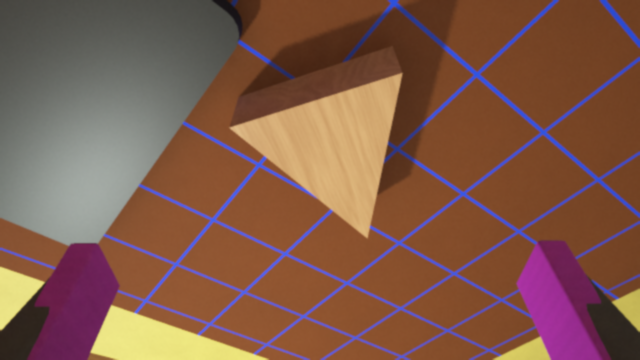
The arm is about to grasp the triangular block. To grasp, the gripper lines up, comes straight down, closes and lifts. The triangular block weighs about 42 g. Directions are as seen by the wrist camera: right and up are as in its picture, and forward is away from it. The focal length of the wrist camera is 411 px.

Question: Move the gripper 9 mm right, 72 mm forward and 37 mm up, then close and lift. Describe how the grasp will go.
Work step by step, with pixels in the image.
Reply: Open fingertips: (215, 145) and (463, 144)
Their height above the table: 15 mm
Way in: clear.
The fingers overlap it by 10 mm from their tips.
Width at the pads: 52 mm
Once gripped, the pads press on it about 25° from head-on.
Weight: about 42 g
Center of mass: (332, 138), 4 mm horizontally from the middle of where it's gripped
The pads can hold that.
Answer: It's held firmly, and lifts cleanly.

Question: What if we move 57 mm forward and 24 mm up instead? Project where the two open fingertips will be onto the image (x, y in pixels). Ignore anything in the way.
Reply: (183, 175) and (454, 174)

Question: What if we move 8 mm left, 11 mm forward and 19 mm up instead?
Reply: (100, 189) and (477, 187)

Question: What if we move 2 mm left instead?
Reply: (103, 265) and (517, 262)

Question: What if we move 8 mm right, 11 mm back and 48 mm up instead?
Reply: (120, 70) and (583, 68)
